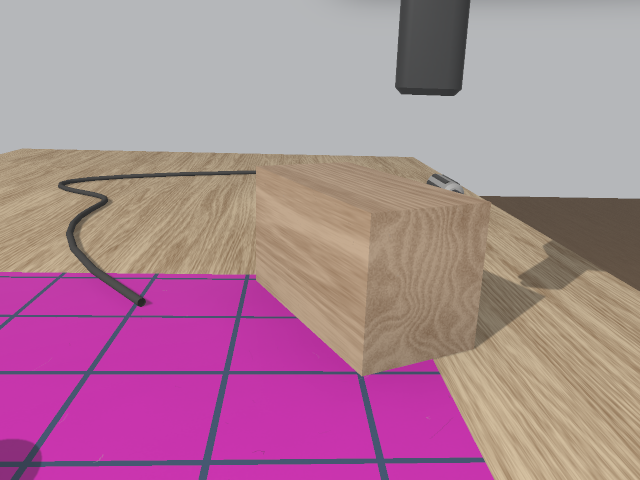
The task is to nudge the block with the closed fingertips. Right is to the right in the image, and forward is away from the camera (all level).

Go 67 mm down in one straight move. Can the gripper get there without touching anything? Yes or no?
No
